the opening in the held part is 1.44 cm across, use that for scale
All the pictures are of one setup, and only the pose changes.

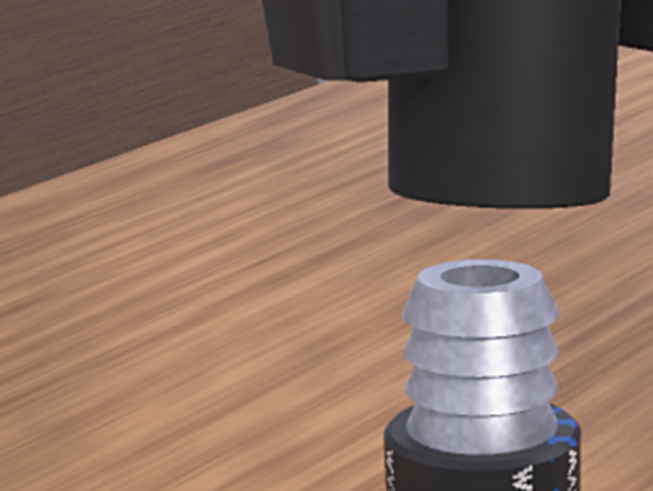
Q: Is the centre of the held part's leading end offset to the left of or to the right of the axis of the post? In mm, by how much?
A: right, 2 mm
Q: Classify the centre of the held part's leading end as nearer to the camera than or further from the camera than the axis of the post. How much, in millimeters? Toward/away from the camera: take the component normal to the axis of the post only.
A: nearer, 3 mm
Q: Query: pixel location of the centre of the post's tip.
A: [479, 275]

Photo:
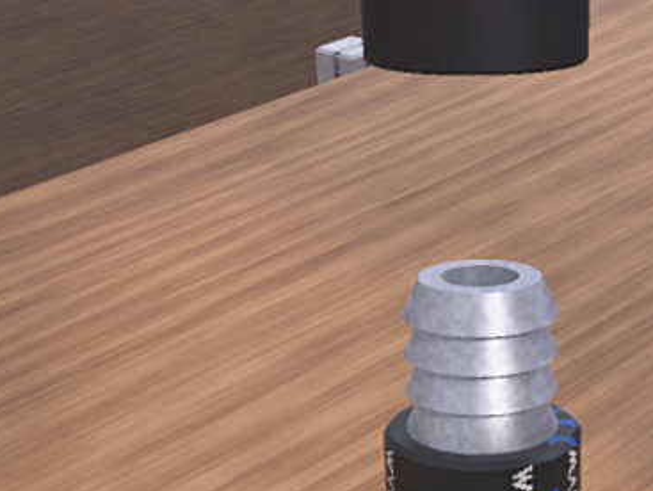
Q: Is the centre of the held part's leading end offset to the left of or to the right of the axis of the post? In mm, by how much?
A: 0 mm
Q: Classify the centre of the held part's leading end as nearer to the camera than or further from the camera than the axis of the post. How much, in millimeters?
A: 0 mm
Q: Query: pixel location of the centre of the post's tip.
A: [479, 275]

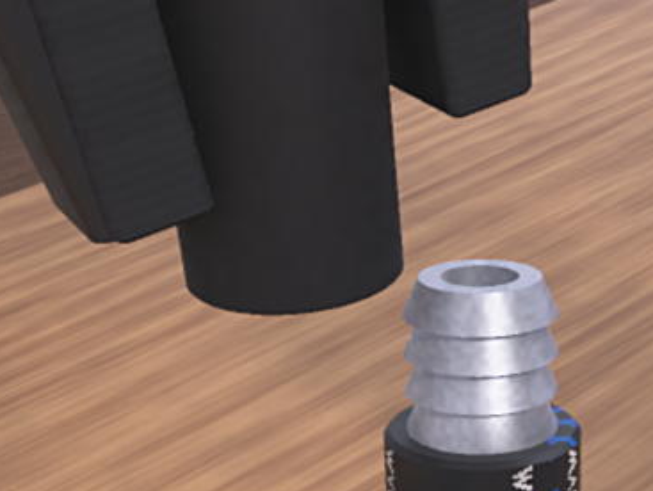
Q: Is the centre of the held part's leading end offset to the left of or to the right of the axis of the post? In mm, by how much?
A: left, 16 mm
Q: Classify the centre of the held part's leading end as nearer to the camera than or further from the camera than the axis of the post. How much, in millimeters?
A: nearer, 2 mm
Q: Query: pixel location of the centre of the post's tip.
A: [479, 275]

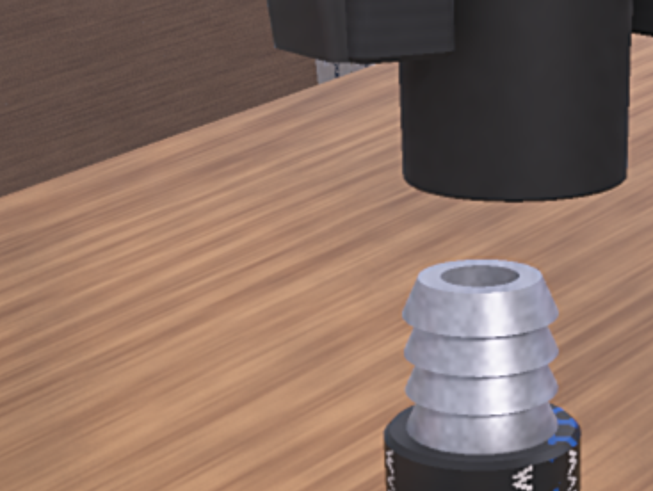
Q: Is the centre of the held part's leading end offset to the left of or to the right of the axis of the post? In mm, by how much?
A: right, 3 mm
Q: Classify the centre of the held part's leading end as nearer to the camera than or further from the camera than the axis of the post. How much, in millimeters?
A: nearer, 4 mm
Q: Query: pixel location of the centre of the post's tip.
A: [479, 275]

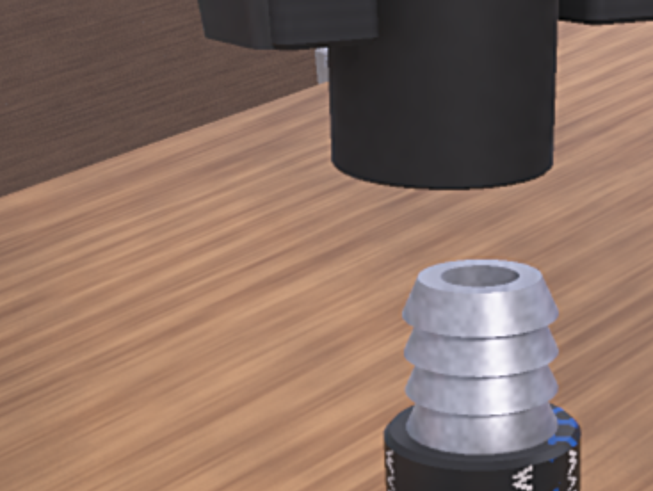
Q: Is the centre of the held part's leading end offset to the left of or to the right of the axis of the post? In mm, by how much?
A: left, 3 mm
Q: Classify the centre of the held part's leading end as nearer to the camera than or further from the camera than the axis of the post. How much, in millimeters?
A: nearer, 1 mm
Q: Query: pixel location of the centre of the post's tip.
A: [479, 275]

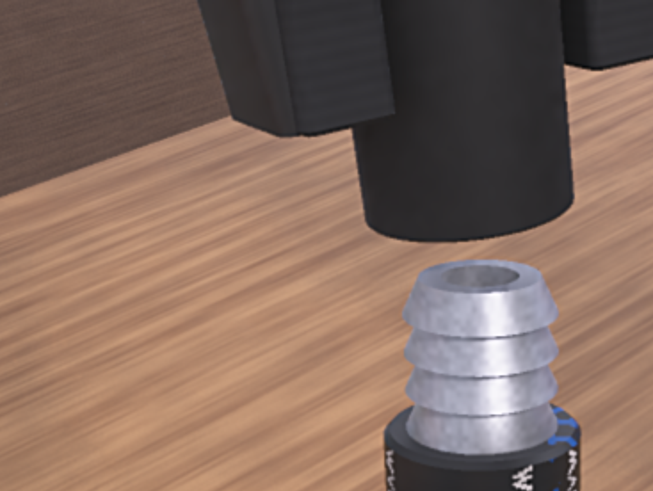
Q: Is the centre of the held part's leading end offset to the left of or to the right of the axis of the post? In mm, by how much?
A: left, 1 mm
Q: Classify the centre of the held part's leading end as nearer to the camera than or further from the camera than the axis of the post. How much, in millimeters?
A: further, 3 mm
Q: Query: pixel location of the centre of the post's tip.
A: [479, 275]

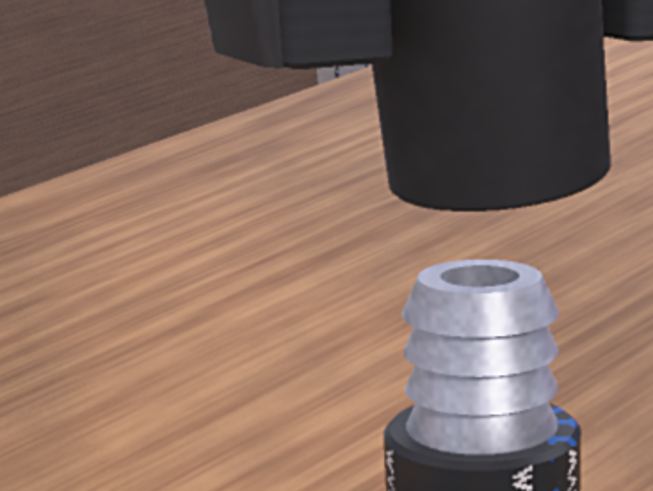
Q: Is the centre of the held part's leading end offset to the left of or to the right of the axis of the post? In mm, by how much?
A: right, 2 mm
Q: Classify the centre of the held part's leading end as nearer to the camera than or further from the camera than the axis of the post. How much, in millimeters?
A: nearer, 3 mm
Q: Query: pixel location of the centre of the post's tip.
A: [479, 275]

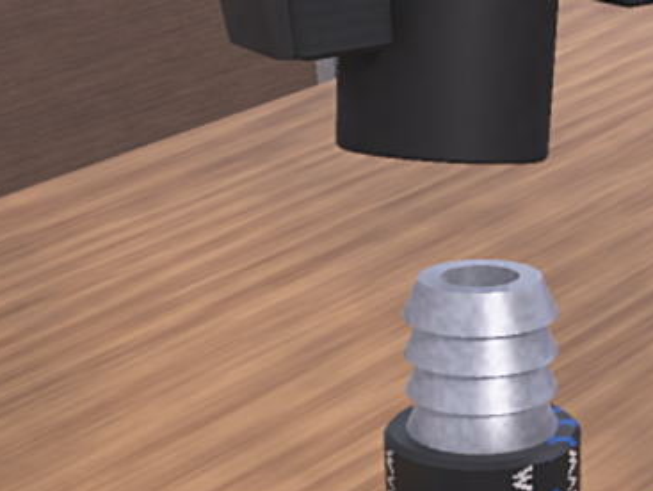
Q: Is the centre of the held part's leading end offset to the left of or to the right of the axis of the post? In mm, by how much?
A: left, 3 mm
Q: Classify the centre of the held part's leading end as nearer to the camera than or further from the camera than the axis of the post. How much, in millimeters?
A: further, 4 mm
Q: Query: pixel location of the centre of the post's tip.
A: [479, 275]
